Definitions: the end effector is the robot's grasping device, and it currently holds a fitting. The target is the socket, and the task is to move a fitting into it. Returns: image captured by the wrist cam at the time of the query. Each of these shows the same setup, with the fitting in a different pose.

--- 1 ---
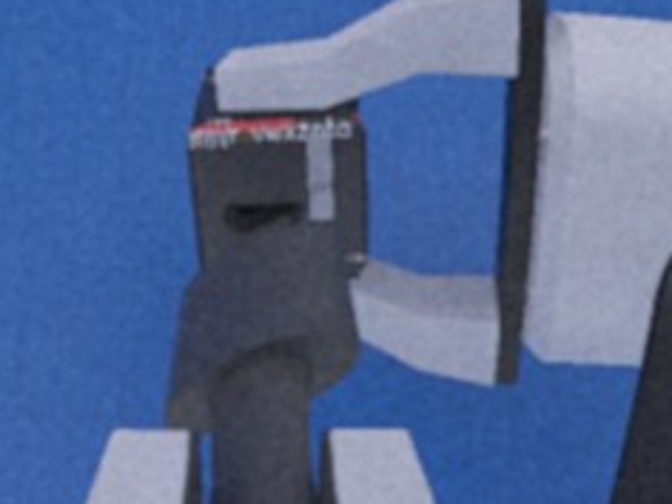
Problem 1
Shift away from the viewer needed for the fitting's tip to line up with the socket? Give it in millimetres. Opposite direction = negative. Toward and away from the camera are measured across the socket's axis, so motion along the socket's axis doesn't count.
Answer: 3

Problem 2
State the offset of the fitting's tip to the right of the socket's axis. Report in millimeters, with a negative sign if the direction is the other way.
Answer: -1

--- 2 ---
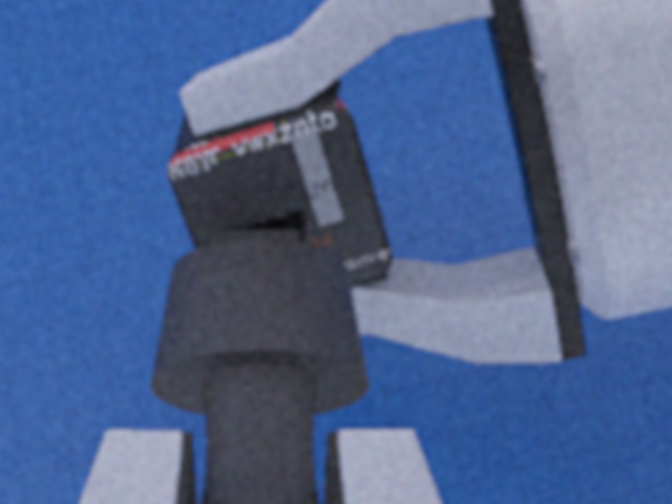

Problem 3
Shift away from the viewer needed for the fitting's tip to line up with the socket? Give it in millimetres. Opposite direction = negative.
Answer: 0

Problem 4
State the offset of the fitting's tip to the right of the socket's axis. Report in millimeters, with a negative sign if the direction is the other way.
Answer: -2

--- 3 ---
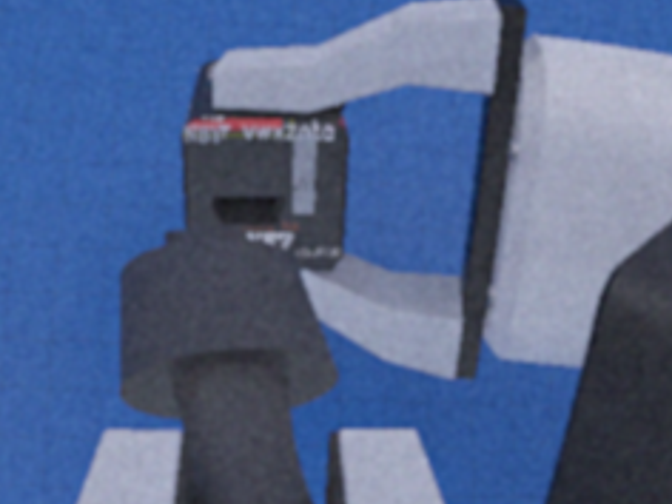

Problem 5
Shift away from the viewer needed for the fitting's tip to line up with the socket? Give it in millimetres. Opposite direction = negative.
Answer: 7

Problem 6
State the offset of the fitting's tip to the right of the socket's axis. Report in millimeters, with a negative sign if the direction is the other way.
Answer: -8

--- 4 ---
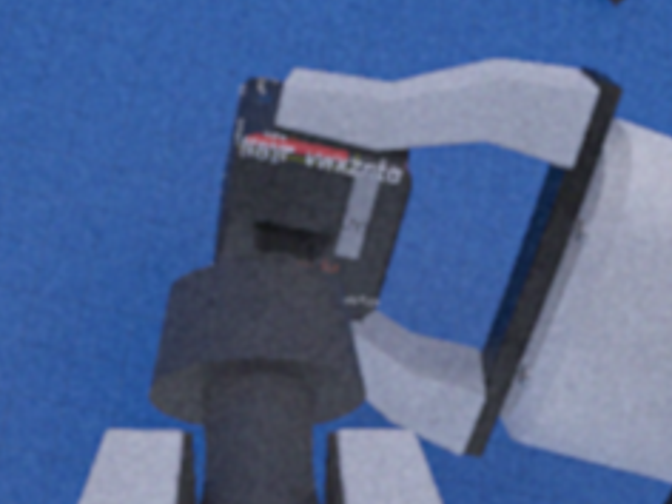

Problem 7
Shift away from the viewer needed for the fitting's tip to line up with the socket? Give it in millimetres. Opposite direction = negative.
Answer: 1

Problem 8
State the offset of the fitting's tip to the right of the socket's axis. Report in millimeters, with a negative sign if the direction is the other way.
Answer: -7

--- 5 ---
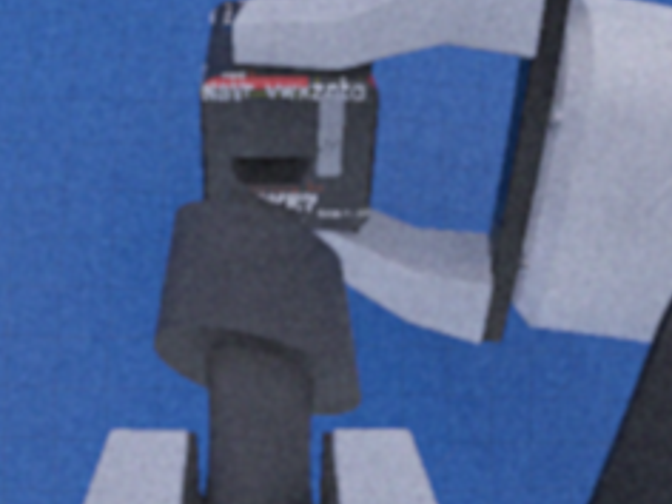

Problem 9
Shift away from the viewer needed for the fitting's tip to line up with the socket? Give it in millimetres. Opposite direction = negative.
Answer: 5

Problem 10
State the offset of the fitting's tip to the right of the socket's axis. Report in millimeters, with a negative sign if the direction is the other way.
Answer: -2

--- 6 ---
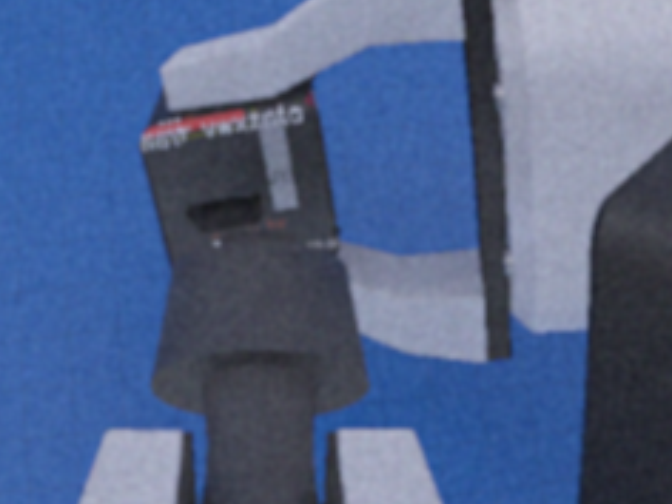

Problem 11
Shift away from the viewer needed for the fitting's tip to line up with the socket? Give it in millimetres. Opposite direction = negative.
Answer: 1

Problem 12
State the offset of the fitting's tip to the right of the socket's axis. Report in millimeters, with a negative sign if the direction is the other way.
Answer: 7
